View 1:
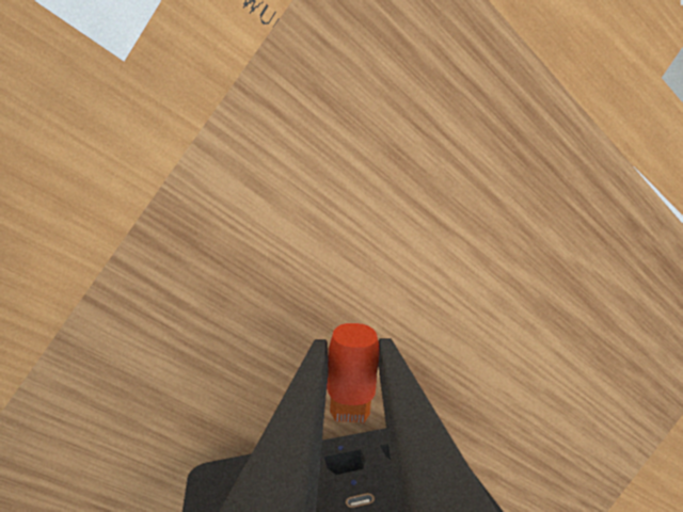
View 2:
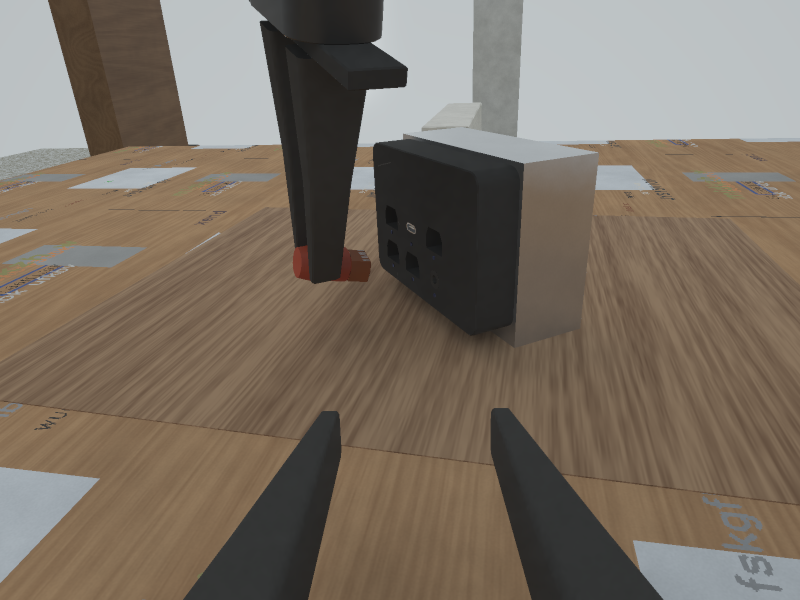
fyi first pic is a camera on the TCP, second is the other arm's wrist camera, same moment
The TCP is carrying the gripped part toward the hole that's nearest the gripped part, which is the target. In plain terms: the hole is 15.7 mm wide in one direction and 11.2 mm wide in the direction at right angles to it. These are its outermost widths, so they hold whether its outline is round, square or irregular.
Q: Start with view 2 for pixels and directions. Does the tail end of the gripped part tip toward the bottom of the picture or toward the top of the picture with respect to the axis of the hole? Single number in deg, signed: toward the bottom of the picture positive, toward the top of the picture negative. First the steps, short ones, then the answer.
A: Tip at [365, 264]
30 mm back along its center line: [307, 262]
If it were straight, that would be at [307, 276]
The difference has a component of 13.3 px toward the top of the picture
At about 2.1 px/mm, that's 13.3 / 2.1 = 6.3 mm
Its tail end leans asin(6.3 / 30) = 12° that way, so its tip points toward the bottom of the picture
Answer: -12
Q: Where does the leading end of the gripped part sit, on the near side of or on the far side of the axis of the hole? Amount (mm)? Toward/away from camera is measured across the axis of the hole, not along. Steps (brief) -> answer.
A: View 2: tip at [365, 264], hole at [412, 264]
View 1: tip at [349, 411], hole at [345, 462]
Let g be the gap along the axis, d the offset away from view 2's camera, and s the offset downward in view 2
s ≈ -4.6 mm
In view 2 it looks 23.0 mm out along the axis: 0.91 g + 0.41 d = 23.0
In view 1 it looks 2.0 mm across the axis (right is positive): 0.81 d - 0.59 s = 2.0
Solving: g = 25.7 mm, d = -0.9 mm
Answer: 0.9 mm to the near side
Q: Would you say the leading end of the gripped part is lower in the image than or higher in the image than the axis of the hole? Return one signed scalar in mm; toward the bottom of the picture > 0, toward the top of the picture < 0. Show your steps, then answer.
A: Tip at [365, 264], hole at [412, 264]
Gap along the axis ≈ 25.6 mm
Pushed straight in, it lands at [411, 255]
Its miss has a component of 8.9 px toward the top of the picture
Scale that way ≈ 1.93 px/mm
Offset = 8.9 / 1.93 = 4.6 mm
Answer: -4.6
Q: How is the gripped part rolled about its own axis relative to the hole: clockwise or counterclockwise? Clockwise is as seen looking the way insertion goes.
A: clockwise
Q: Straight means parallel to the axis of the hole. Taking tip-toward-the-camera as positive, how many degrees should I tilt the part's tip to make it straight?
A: 4 degrees
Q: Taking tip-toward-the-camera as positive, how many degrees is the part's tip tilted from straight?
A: -4 degrees
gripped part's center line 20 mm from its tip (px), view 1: [352, 369]
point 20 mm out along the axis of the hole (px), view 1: [344, 417]
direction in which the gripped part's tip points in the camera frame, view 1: [-0.04, 0.90, 0.43]
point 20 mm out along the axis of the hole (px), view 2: [376, 271]
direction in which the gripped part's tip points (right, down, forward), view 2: [0.89, 0.00, 0.45]
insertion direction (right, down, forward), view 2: [0.90, -0.21, 0.37]
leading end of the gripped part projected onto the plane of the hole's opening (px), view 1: [351, 469]
